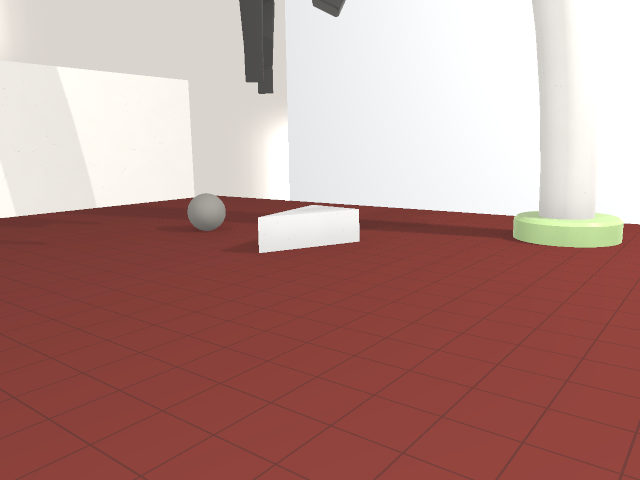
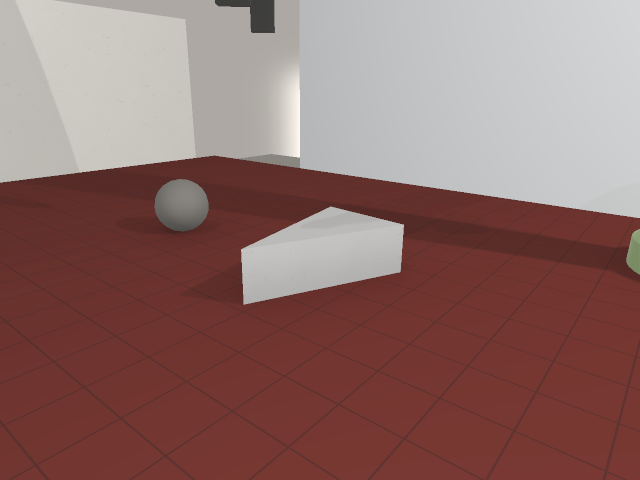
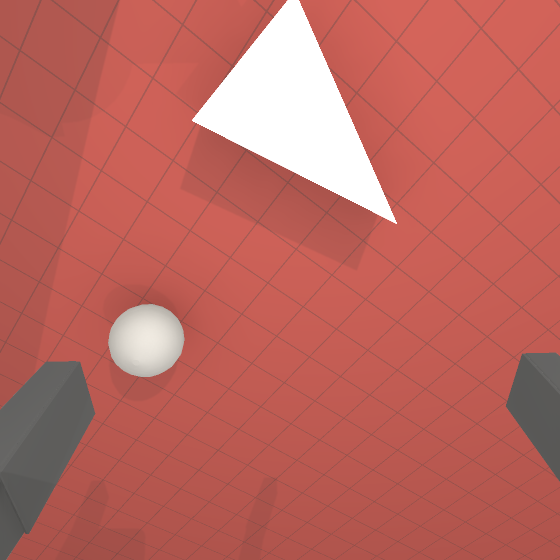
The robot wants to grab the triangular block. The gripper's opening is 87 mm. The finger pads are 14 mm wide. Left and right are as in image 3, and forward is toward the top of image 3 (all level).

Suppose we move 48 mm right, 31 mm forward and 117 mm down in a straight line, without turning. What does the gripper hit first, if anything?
The triangular block
